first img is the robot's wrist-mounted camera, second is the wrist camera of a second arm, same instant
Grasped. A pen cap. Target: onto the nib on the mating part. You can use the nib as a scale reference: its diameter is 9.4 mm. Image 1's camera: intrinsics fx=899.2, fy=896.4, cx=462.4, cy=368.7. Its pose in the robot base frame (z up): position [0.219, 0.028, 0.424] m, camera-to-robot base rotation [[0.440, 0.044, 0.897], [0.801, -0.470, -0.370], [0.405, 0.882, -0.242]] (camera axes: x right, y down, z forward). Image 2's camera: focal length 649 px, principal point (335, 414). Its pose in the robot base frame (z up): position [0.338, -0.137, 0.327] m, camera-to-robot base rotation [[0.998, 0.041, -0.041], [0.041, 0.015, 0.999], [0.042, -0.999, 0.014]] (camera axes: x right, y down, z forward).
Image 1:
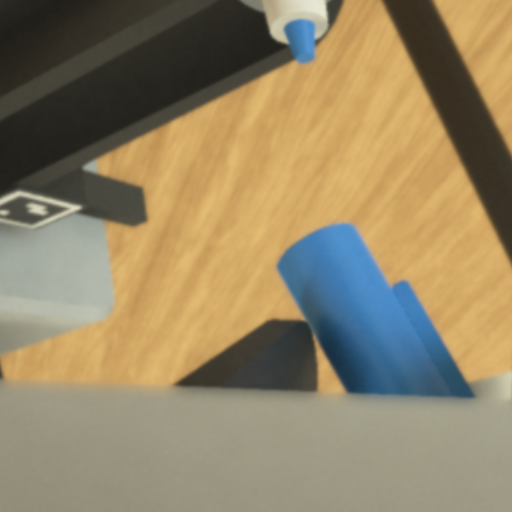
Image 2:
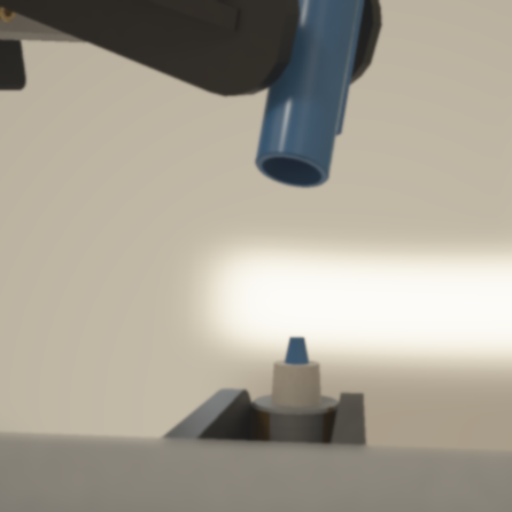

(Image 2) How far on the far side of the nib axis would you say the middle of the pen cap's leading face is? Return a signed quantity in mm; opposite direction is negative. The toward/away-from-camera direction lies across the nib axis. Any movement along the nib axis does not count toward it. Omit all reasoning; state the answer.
-3.6
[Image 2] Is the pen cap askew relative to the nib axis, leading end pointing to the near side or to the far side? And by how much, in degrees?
16 degrees to the near side
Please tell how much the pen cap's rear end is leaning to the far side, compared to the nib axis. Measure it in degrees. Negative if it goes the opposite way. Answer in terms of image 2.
16
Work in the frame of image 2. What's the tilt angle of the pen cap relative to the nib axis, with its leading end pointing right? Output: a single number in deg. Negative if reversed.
-9
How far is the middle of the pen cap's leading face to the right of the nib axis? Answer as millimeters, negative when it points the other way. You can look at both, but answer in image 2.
-1.3
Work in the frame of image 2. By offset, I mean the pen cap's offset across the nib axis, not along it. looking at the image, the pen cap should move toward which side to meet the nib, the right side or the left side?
the right side
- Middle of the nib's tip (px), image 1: (305, 58)
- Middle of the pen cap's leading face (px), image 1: (316, 247)
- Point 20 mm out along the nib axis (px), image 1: (330, 186)
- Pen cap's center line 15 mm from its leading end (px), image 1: (367, 336)
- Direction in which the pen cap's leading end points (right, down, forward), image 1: [-0.50, -0.85, 0.15]
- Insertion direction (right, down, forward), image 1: [-0.20, -0.97, 0.15]
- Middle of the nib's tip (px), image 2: (297, 336)
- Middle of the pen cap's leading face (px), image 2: (291, 171)
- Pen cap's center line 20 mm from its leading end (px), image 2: (311, 60)
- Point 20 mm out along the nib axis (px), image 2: (298, 224)
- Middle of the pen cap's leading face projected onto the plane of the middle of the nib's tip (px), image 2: (290, 338)
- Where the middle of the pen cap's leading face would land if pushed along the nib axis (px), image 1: (281, 66)
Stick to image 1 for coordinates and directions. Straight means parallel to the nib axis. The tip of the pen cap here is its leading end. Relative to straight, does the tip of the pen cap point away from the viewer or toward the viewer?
away
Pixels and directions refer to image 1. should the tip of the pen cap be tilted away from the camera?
no
